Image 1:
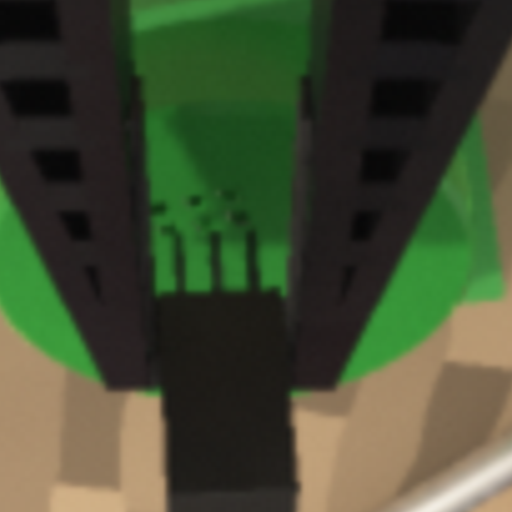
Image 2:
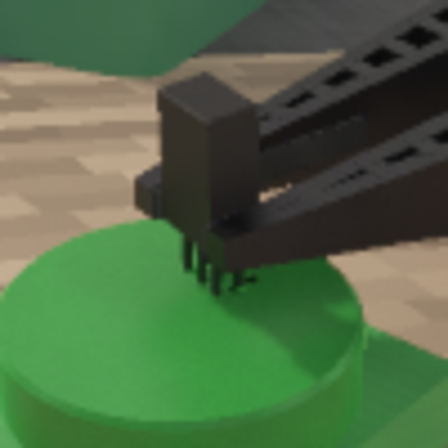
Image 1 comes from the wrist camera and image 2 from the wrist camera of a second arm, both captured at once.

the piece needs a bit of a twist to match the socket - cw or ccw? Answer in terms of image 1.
ccw
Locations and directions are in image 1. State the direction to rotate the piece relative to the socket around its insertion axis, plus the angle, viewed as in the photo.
counterclockwise, 14°
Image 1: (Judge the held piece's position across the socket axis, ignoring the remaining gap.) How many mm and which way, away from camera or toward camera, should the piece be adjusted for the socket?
3.0 mm toward the camera.
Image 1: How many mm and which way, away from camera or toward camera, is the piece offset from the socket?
3.0 mm away from the camera.
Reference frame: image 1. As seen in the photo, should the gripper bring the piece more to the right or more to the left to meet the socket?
It should bring it more to the left.
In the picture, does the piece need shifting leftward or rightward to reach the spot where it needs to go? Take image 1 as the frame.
It needs shifting leftward.
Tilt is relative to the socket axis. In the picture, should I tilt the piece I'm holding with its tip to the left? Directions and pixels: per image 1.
No
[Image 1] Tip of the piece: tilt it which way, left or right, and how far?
2° to the right
